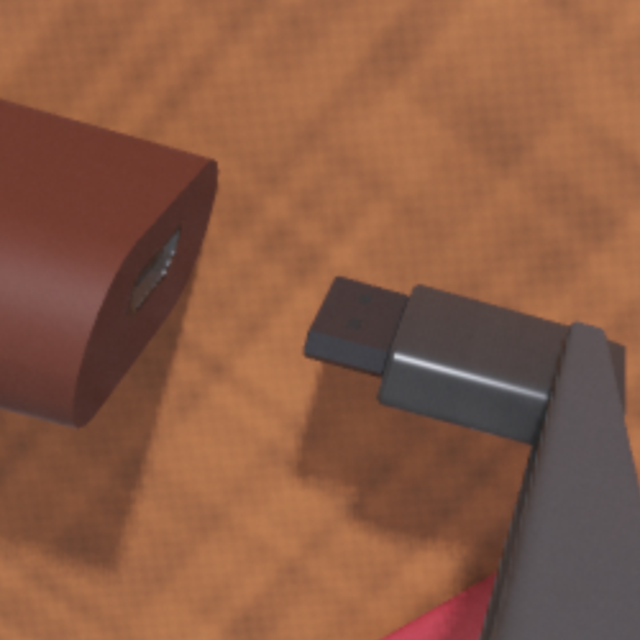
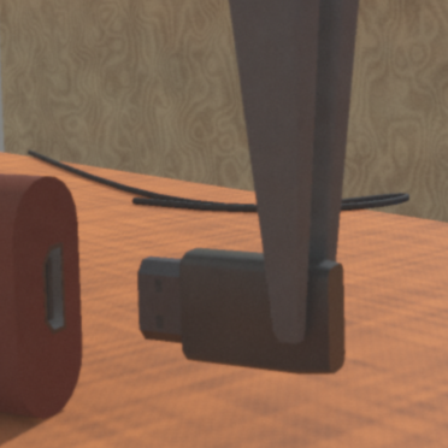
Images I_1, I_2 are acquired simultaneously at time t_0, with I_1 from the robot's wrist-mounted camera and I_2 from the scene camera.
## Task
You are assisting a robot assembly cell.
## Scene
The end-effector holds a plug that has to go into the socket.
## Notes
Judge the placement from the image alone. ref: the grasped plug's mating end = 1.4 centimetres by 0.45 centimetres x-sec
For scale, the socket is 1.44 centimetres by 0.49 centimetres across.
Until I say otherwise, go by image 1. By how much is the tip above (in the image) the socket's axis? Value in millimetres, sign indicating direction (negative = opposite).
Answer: 0
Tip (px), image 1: (317, 318)
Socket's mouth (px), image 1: (154, 273)
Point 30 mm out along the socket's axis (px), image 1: (416, 344)
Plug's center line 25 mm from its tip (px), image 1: (531, 377)
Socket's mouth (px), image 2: (54, 289)
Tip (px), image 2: (143, 298)
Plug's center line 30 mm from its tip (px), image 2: (306, 315)
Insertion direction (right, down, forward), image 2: [-0.88, -0.02, 0.48]
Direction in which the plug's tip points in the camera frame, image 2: [-0.88, -0.02, 0.48]
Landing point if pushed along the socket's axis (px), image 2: (53, 289)
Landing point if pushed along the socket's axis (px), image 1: (153, 273)
